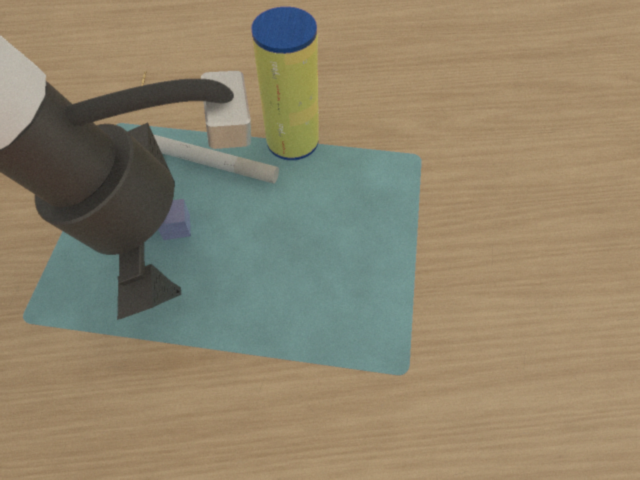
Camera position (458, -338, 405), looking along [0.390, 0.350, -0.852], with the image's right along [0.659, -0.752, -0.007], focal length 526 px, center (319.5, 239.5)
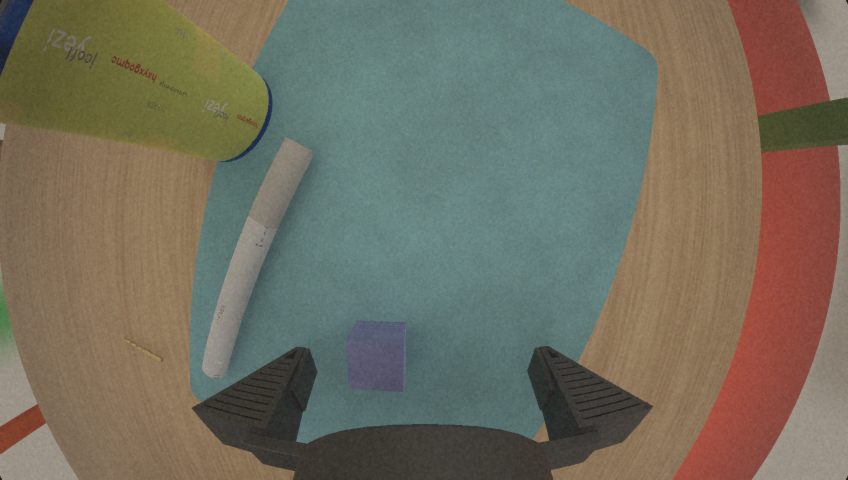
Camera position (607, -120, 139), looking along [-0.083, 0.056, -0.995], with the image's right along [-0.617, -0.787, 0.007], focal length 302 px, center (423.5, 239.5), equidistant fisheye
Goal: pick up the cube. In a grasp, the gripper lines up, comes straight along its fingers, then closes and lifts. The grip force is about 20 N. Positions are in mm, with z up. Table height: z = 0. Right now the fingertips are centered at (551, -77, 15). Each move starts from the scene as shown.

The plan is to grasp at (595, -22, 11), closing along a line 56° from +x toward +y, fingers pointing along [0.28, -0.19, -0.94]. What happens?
A finger hits the cube on the way in.

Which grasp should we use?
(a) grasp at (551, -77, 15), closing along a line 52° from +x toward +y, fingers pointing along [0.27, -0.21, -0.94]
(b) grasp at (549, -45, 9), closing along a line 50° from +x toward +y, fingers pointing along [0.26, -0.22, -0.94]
(a)

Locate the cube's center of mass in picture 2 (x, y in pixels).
(378, 354)

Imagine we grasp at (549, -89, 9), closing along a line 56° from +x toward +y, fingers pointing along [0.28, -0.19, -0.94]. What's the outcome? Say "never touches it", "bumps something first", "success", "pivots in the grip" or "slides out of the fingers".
success

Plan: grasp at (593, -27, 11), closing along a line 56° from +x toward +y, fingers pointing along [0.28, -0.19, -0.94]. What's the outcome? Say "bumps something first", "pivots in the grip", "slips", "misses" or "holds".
bumps something first

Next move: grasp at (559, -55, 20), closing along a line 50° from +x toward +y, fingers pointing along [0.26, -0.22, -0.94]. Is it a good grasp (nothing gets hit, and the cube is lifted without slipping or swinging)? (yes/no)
yes

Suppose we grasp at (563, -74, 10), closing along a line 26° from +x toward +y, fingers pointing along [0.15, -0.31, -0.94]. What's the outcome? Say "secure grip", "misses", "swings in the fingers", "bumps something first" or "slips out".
secure grip

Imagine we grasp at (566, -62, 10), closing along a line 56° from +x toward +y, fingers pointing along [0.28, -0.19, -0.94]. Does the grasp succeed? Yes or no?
Yes

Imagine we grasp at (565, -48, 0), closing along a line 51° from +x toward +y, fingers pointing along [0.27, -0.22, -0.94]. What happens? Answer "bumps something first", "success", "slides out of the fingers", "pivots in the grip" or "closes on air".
bumps something first

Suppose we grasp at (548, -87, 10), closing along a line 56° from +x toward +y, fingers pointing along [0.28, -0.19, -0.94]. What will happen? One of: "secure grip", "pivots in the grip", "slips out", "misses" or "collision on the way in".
secure grip

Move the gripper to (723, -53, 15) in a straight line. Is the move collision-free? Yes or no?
No
